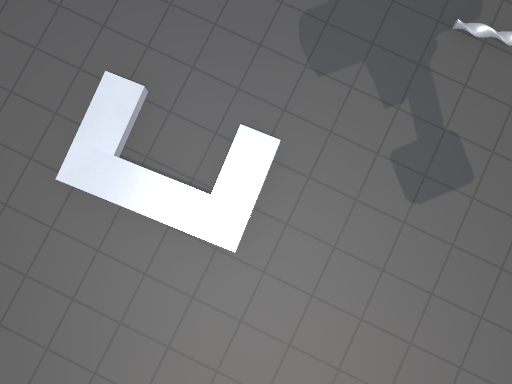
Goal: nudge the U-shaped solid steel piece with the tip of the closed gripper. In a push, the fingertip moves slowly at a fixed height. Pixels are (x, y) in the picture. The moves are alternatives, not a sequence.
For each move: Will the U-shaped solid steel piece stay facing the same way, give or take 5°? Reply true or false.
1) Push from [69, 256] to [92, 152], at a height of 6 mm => false
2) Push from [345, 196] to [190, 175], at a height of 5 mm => true
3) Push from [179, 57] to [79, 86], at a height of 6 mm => false
